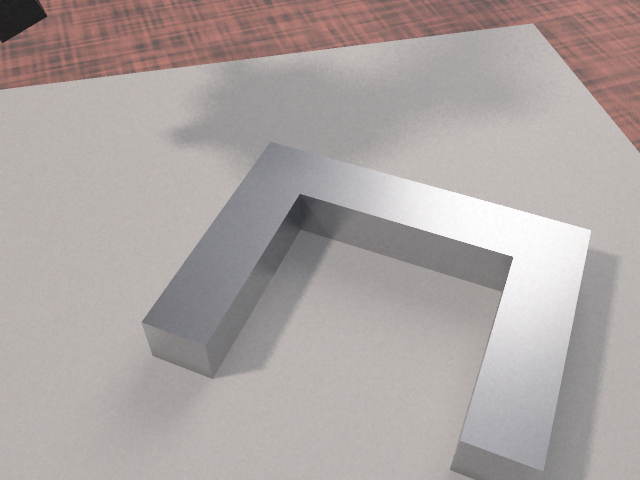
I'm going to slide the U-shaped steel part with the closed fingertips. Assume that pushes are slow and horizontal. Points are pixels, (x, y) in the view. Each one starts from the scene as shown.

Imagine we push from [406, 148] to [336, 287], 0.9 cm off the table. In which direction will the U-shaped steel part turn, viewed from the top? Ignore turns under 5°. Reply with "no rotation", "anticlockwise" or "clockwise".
anticlockwise

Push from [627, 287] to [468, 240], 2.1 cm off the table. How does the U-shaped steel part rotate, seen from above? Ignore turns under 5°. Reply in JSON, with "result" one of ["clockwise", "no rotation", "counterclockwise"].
{"result": "counterclockwise"}

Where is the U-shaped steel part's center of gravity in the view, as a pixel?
[387, 269]

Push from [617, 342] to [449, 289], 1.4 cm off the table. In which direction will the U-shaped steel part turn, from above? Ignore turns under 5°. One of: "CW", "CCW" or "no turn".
no turn

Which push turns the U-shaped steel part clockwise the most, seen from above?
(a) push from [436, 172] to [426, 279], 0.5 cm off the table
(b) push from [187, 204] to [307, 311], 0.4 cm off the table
(a)

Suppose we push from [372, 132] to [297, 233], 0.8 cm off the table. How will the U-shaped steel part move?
It slides, and turns counterclockwise by about 25° (seen from above).
